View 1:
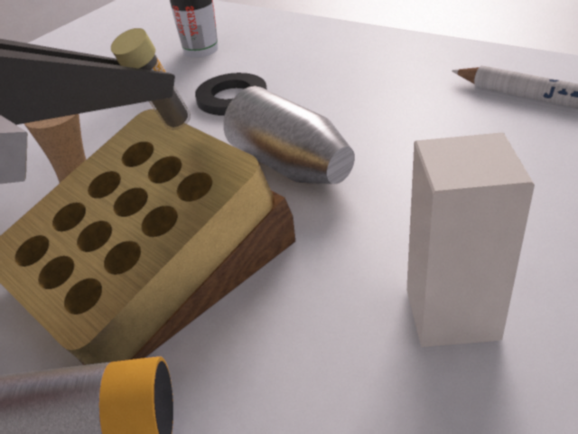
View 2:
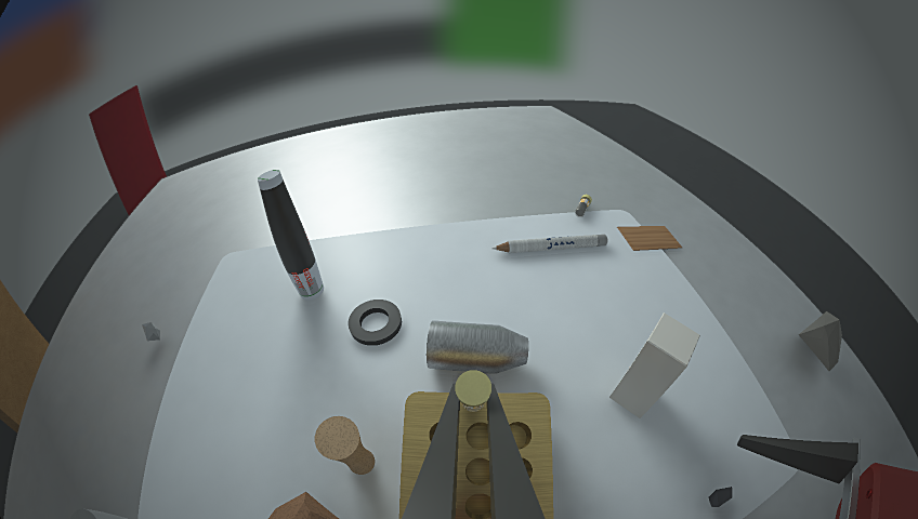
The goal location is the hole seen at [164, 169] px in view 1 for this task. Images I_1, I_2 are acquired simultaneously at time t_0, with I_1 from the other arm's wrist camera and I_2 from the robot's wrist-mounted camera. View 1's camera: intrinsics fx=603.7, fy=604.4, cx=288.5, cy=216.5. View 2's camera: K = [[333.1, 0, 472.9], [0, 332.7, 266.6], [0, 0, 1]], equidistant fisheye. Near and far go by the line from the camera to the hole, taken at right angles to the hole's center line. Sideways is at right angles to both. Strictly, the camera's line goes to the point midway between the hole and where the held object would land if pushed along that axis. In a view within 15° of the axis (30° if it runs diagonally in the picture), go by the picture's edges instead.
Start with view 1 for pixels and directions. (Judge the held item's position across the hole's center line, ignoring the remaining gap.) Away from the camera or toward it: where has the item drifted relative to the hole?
Away from it
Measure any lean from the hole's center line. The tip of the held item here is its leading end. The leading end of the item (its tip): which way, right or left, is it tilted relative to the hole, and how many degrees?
Right, 2°
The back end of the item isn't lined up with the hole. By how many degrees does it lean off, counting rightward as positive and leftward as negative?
-2°
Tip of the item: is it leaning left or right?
Right.
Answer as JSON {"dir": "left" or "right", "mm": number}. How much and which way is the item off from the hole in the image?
{"dir": "right", "mm": 14}
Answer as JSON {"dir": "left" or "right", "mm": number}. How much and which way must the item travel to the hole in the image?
{"dir": "left", "mm": 14}
